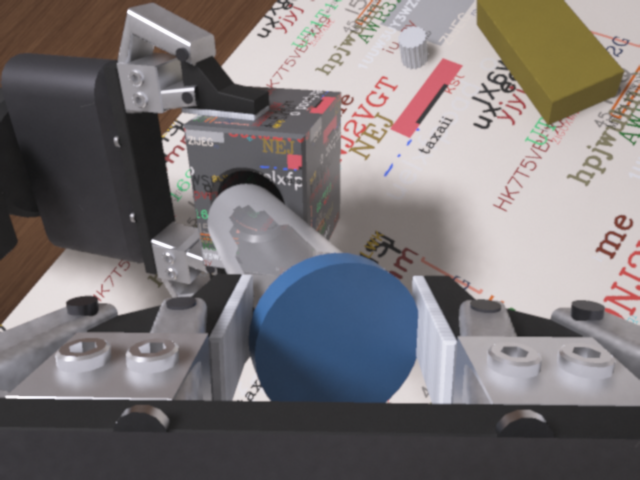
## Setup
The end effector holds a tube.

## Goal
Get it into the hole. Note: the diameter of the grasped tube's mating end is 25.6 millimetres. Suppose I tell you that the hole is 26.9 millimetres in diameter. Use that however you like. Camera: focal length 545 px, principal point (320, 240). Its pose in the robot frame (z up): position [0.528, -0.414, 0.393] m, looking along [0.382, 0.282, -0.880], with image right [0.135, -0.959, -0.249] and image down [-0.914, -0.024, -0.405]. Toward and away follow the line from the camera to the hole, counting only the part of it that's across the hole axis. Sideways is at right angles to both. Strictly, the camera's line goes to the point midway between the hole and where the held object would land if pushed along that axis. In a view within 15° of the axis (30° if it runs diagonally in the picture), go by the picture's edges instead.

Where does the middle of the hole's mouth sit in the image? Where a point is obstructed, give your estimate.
(248, 206)

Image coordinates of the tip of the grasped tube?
(245, 220)

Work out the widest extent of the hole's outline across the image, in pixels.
74

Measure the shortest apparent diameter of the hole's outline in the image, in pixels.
60

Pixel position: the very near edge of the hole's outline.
(268, 182)

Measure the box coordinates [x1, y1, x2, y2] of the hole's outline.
[215, 172, 283, 238]

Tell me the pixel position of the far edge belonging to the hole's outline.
(230, 228)

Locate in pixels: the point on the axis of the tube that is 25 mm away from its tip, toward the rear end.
(259, 239)

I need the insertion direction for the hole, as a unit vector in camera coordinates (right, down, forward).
[0.26, -0.49, 0.83]

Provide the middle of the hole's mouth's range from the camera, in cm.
20.3 cm

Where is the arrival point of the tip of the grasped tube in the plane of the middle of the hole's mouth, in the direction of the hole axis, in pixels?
(260, 201)

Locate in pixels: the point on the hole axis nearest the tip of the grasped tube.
(233, 225)

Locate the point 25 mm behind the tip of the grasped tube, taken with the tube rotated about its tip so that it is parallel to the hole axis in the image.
(214, 259)

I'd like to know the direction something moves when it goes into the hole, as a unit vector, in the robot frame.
[0.80, 0.00, -0.59]

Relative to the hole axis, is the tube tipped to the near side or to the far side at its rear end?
Near side

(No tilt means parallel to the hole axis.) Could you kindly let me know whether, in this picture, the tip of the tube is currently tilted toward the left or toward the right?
The tip is tilted toward the left.

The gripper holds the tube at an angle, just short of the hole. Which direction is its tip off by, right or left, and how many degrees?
Left, 15 degrees

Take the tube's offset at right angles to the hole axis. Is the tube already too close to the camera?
Yes

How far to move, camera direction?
4.8 mm away from the camera.
